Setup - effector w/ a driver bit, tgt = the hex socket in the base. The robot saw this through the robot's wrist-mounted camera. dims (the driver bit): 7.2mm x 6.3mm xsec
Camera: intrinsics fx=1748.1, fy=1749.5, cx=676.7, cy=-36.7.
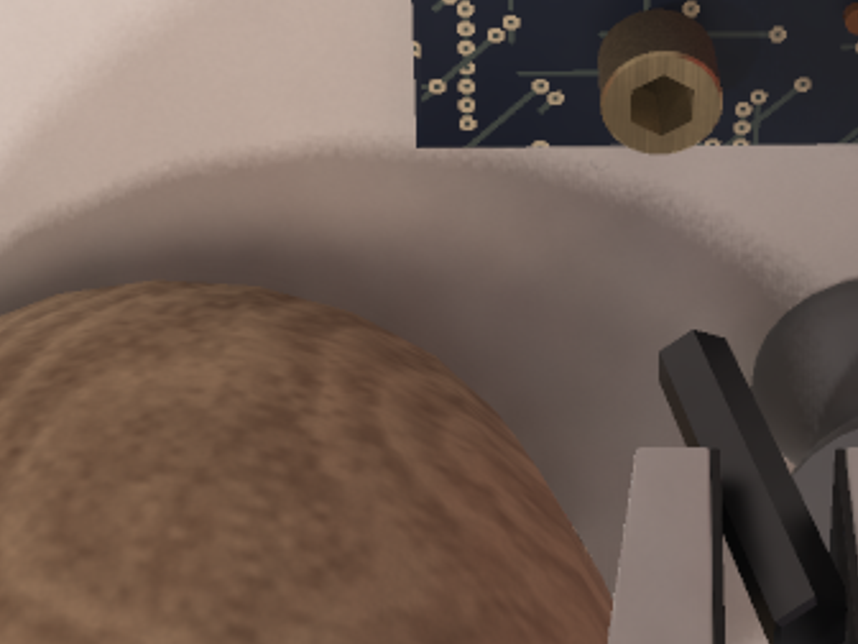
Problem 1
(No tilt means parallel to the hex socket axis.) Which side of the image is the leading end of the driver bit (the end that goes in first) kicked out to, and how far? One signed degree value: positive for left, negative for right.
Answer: 12.0°
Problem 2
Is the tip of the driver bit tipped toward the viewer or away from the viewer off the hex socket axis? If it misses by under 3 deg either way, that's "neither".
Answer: neither
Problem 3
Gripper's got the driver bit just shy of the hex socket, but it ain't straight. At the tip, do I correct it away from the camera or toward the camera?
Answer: Away
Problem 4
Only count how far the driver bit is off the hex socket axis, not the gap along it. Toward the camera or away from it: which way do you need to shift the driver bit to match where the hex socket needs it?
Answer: Toward
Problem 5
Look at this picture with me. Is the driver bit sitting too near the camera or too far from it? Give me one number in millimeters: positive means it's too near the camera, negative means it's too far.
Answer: -1 mm
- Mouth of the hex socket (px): (662, 105)
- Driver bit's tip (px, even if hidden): (691, 356)
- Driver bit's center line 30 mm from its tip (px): (805, 612)
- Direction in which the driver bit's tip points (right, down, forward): [-0.28, -0.46, 0.84]
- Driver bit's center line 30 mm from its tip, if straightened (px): (724, 621)
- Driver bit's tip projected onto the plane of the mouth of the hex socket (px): (660, 114)
